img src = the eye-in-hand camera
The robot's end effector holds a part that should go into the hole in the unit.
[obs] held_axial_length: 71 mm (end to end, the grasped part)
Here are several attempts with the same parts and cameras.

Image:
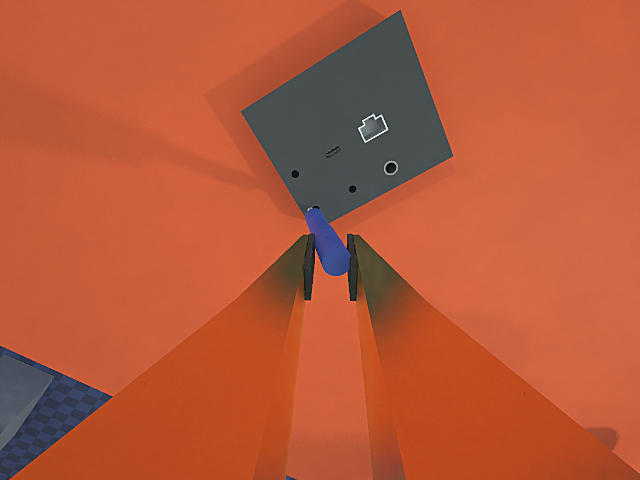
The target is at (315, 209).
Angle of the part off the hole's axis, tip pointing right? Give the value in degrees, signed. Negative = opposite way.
-6.4

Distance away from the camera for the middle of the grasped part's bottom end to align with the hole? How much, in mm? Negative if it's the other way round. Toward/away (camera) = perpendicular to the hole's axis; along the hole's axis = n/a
-0.3

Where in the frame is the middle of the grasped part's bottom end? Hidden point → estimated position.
(310, 210)

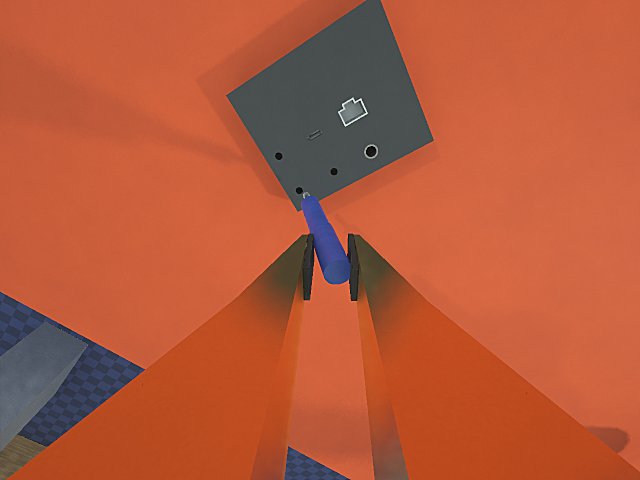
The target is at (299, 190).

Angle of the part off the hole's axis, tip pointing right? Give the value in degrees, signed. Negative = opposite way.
-14.0

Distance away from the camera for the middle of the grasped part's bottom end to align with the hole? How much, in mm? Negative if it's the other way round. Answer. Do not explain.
2.9

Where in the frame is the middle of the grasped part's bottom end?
(306, 195)

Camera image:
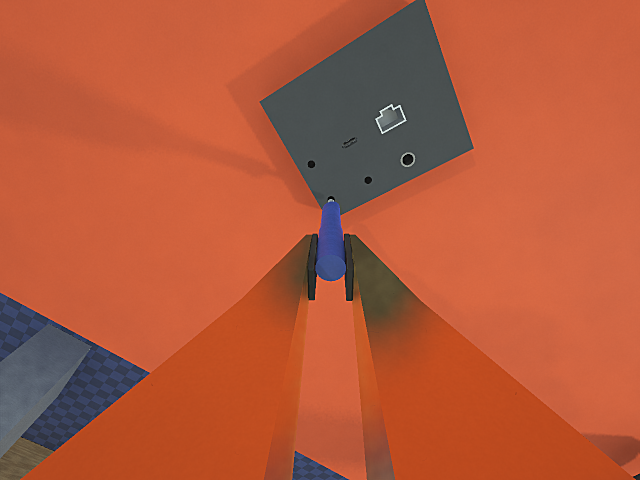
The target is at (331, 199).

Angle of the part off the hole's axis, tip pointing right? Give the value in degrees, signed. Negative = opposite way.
0.0

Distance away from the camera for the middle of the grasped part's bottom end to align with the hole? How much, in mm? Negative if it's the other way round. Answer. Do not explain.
0.0

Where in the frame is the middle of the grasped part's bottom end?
(331, 202)

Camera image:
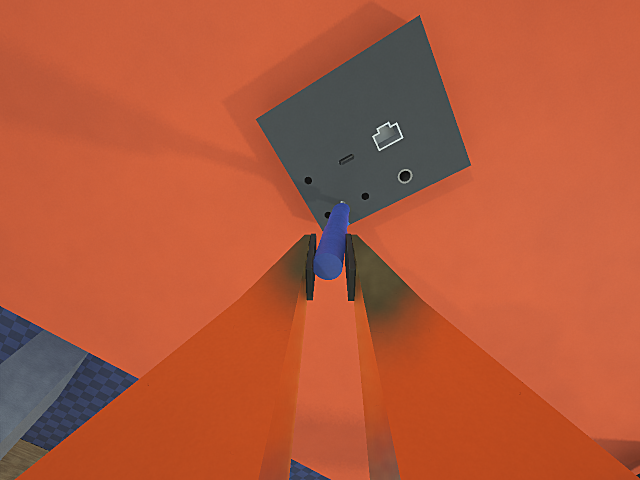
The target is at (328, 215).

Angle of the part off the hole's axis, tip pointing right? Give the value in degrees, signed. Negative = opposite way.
5.9

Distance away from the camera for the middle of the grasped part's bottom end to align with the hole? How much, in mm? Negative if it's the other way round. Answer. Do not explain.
6.4

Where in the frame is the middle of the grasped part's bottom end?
(342, 204)

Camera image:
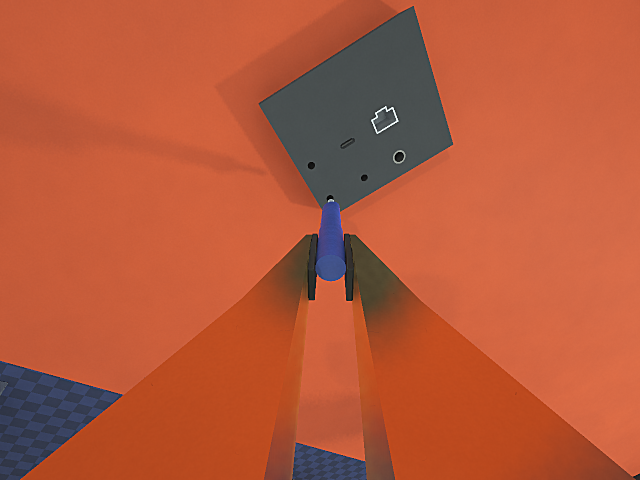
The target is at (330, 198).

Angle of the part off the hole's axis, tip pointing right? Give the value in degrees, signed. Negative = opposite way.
13.1

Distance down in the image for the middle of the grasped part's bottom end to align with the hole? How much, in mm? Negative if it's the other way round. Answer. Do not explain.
1.6

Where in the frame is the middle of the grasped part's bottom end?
(331, 202)

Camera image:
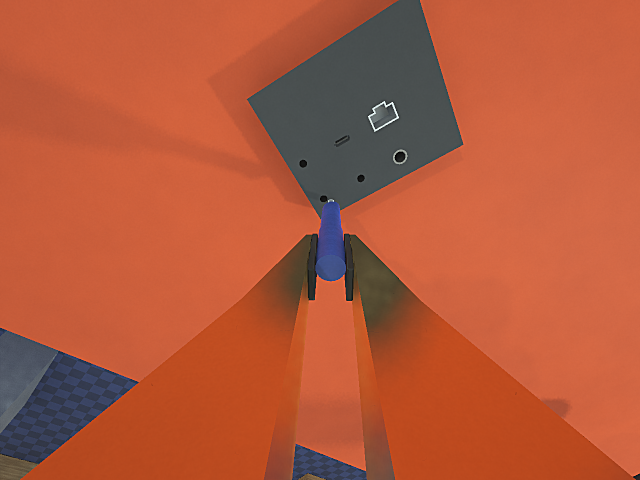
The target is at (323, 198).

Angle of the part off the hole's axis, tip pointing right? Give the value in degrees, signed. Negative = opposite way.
4.9

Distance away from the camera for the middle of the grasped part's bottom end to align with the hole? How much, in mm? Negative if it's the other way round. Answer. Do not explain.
-2.1

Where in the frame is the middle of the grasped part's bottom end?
(331, 202)

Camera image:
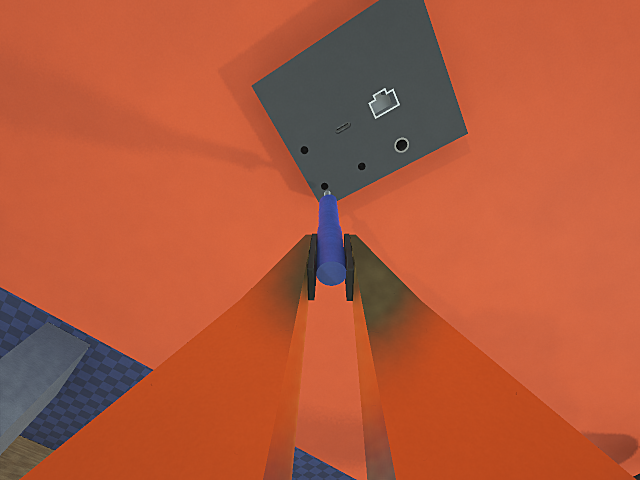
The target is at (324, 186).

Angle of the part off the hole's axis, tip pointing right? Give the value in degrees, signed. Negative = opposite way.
-2.2

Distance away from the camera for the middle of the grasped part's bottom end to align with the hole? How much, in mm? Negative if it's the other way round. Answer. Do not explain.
-2.0

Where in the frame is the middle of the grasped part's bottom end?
(327, 193)

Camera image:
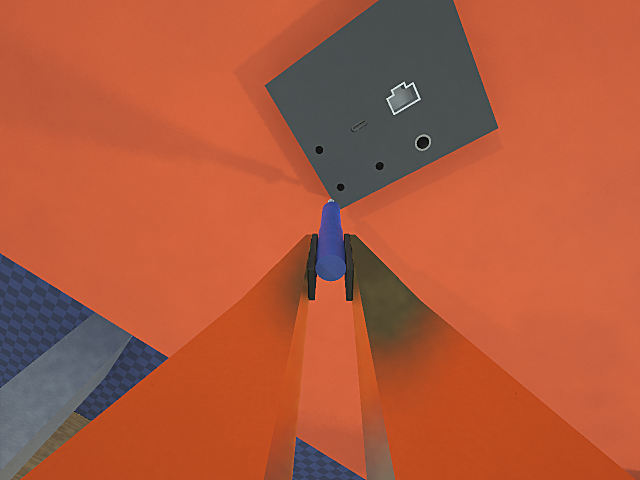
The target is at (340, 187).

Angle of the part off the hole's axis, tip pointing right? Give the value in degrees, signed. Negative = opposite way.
-5.5

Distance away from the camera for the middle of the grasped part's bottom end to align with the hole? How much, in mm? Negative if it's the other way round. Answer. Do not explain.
-9.4

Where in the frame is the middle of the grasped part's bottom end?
(331, 202)
